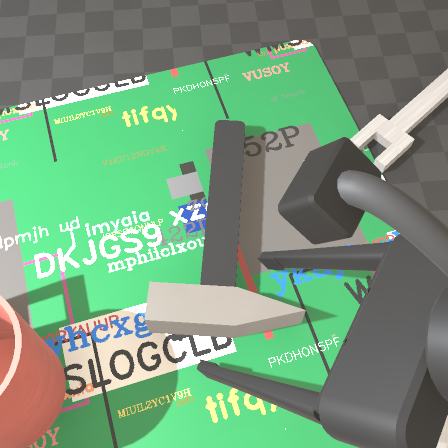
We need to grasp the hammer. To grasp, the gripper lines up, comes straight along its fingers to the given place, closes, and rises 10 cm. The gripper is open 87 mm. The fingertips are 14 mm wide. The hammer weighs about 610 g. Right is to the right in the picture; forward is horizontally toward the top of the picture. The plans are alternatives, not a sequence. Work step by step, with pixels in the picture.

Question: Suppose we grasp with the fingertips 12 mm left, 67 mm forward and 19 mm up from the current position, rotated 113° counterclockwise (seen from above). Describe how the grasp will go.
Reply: Open fingertips: [162, 213] and [276, 223]
Their height above the table: 31 mm
Way in: clear.
Between the pads: nothing. They close 7 mm short of it.
Answer: The fingers miss it, and close on air.

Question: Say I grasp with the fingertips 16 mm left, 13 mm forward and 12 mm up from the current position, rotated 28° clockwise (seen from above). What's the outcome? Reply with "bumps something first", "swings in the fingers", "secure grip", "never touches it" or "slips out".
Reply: Open fingertips: [162, 320] and [263, 258]
Their height above the table: 24 mm
Way in: a finger hits the hammer at [162, 320].
Answer: bumps something first

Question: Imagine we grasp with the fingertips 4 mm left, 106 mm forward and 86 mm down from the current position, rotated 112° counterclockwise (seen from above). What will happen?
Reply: Open fingertips: [182, 231] and [274, 240]
Their height above the table: -74 mm
Way in: a finger hits the table at [287, 122].
Answer: A finger hits the table on the way in.

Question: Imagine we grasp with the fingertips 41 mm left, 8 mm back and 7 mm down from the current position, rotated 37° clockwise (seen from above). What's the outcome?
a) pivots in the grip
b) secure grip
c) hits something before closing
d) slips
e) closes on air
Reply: Open fingertips: [123, 349] and [234, 303]
Their height above the table: 5 mm
Way in: a finger hits the hammer at [257, 320].
Answer: c

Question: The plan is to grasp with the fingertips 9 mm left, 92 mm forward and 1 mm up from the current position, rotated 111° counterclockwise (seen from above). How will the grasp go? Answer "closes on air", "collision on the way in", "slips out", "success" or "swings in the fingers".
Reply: Open fingertips: [170, 196] and [277, 208]
Their height above the table: 13 mm
Way in: clear.
The fingers overlap it by 20 mm from their tips.
Width at the pads: 26 mm
Once gripped, the pads press on it head-on.
Weight: about 610 g
Center of mass: [212, 301]
That's more twist than the pads can resist.
Answer: swings in the fingers
